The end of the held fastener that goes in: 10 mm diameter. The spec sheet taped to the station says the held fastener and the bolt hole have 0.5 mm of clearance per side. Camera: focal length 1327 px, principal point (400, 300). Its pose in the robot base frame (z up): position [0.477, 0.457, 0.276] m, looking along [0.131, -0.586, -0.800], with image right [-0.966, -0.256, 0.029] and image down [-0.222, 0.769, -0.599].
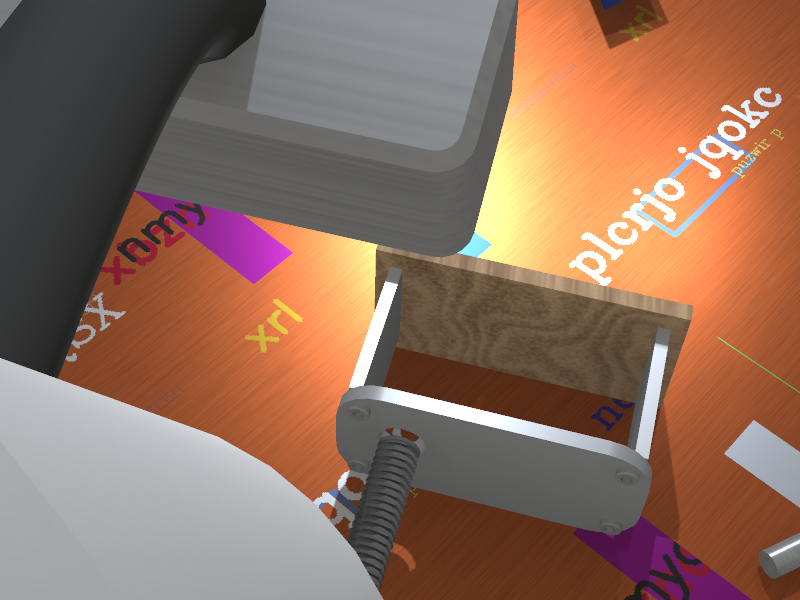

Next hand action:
It's lined up and straight, so guide it straight in.
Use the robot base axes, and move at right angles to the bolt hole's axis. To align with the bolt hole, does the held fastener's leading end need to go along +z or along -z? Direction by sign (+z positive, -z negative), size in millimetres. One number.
-0.1
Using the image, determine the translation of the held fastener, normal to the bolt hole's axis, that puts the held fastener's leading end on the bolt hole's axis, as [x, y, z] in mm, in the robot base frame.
[-0.2, 0.0, -0.1]
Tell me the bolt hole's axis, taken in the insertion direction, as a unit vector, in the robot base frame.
[0.00, -1.00, 0.00]
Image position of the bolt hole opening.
(401, 442)
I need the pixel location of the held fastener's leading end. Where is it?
(399, 446)
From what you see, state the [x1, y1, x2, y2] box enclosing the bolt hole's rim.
[378, 428, 425, 455]
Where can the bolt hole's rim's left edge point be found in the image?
(378, 434)
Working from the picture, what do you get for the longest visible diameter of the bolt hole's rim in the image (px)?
49 px
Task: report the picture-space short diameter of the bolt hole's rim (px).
24 px
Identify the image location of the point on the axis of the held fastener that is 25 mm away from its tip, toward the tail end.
(369, 545)
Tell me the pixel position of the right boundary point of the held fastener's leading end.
(420, 453)
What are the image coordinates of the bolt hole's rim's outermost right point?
(425, 449)
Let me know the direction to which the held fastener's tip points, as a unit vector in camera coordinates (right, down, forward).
[0.26, -0.77, 0.58]
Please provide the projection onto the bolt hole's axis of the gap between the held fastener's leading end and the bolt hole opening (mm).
1.3 mm
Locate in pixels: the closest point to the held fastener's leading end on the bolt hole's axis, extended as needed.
(400, 446)
